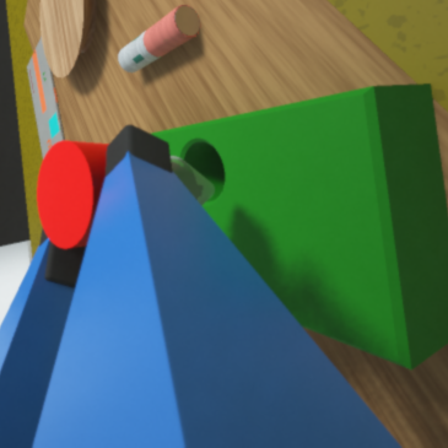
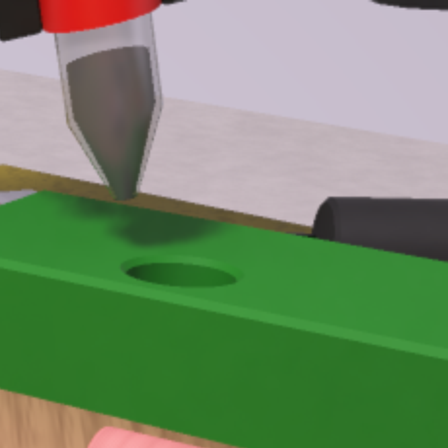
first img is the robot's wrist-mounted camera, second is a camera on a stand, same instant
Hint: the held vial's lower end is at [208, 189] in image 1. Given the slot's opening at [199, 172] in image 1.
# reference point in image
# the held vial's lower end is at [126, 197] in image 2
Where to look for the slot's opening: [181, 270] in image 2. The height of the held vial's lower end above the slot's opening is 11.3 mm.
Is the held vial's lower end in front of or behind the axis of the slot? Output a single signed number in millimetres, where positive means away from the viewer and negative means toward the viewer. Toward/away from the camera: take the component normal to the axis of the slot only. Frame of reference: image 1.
-15.3
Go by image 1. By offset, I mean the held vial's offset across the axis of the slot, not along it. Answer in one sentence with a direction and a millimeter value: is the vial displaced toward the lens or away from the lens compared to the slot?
It is displaced 15.3 mm toward the lens.
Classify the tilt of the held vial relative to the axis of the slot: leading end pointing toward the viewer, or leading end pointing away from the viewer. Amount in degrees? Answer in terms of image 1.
Away, 13 degrees
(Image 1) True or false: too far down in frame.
True
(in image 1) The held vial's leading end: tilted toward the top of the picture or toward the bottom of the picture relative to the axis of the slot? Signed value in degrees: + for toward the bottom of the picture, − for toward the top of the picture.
+6
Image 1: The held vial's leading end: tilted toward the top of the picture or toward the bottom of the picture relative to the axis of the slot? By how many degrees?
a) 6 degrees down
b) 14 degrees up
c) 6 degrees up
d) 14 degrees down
a
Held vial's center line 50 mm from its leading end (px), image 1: [61, 193]
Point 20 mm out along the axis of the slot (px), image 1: [152, 180]
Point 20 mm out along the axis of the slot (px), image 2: [196, 168]
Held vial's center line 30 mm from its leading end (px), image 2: [105, 46]
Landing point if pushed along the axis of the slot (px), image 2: [118, 252]
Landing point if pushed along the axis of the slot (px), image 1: [235, 183]
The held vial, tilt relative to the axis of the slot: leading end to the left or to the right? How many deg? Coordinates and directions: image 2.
Right, 14 degrees
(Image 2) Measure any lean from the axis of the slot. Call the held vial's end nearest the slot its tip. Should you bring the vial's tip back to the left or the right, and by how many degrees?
The left, 14°
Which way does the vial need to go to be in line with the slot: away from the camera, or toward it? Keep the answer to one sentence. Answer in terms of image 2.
It needs to go toward the camera.
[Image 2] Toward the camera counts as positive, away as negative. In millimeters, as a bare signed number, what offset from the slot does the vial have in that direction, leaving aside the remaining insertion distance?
-10.5
